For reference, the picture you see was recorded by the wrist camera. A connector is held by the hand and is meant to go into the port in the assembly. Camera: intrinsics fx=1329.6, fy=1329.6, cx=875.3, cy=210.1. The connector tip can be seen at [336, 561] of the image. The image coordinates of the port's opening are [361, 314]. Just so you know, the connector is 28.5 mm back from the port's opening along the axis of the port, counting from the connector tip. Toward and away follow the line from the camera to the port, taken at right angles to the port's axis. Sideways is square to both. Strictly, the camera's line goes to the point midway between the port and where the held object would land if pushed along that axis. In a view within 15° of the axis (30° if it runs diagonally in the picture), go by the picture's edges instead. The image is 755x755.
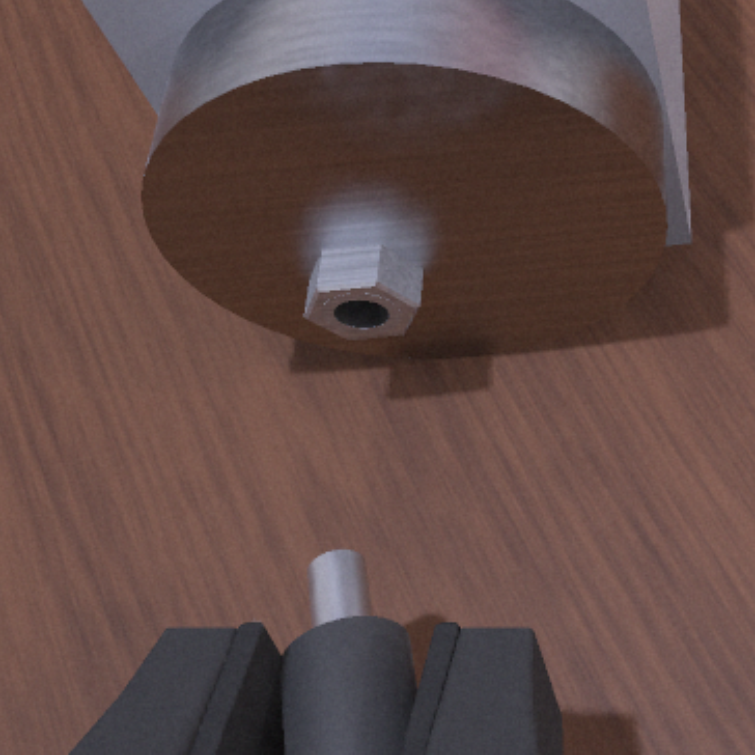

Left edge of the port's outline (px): [333, 311]
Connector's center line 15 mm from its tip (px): [350, 691]
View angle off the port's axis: 57.7°
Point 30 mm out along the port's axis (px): [330, 570]
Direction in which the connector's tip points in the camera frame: [-0.37, -0.62, 0.69]
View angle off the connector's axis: 52.3°
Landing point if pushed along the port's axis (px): [364, 319]
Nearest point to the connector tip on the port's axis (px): [332, 556]
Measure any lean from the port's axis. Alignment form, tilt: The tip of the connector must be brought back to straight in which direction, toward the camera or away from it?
The tip must be brought back 15.7° toward the camera.
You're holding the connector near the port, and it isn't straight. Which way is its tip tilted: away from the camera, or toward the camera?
away
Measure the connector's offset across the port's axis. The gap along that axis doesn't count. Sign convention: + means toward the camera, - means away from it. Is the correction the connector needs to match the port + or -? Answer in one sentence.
The correction is +.
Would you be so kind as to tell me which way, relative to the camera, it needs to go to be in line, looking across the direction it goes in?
Toward the camera
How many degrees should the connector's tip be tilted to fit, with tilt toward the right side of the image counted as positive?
9.8°
